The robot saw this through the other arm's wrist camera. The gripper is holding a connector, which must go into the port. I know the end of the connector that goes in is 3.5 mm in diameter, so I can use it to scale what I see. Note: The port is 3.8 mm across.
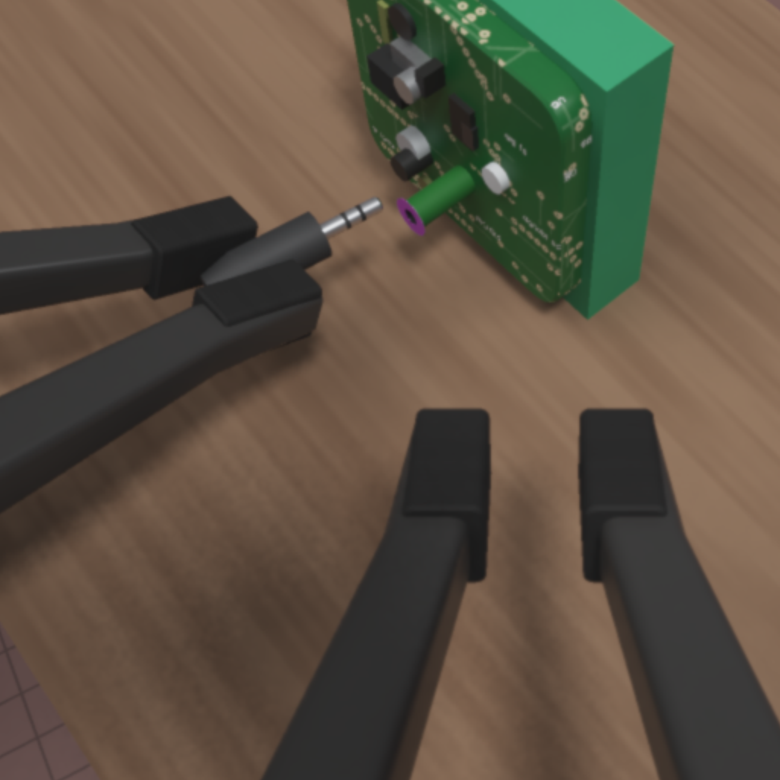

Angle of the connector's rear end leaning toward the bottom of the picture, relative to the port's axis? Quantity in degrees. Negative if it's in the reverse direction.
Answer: -7
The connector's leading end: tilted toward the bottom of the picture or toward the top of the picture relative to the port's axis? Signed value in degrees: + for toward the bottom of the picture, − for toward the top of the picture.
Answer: 7
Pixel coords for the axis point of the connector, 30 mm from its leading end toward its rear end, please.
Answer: (248, 270)
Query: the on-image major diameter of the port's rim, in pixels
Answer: 19 px
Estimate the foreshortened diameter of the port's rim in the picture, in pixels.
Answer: 6 px
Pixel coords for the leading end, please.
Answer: (380, 203)
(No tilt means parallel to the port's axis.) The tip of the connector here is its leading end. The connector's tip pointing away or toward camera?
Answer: toward
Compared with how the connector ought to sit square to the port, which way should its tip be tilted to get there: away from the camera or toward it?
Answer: Away from the camera
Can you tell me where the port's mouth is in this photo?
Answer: (410, 216)
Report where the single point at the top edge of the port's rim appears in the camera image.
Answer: (405, 209)
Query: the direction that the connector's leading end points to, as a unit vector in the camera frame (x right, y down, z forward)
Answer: [0.83, -0.49, 0.27]
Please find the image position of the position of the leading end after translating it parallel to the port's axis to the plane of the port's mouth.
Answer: (399, 189)
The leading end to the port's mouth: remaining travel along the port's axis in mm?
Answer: 5.1 mm
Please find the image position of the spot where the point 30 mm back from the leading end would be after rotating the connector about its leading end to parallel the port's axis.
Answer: (260, 284)
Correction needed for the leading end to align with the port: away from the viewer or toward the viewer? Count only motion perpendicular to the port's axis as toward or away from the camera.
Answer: Away
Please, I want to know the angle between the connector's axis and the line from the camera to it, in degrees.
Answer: 76 deg
